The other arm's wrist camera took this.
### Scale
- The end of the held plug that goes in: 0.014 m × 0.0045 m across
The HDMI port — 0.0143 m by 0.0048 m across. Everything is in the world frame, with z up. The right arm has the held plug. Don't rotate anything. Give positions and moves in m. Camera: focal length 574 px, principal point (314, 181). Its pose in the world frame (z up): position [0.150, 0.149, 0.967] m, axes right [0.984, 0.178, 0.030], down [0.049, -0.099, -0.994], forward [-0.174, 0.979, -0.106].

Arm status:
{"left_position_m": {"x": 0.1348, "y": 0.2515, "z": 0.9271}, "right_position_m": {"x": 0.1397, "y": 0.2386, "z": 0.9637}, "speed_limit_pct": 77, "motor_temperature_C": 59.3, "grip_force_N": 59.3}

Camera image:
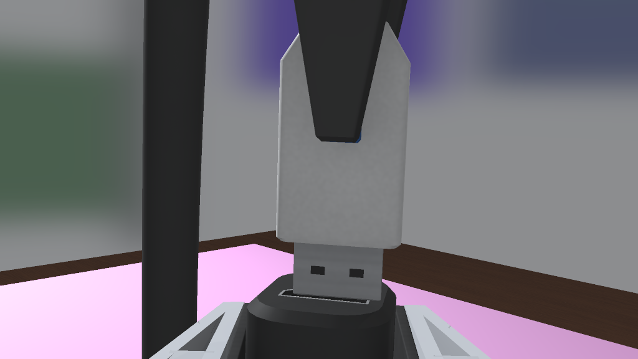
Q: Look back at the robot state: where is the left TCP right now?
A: {"x": 0.1348, "y": 0.2515, "z": 0.9271}
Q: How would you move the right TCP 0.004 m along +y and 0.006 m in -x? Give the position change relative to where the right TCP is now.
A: {"x": -0.0060, "y": 0.0040, "z": 0.0000}
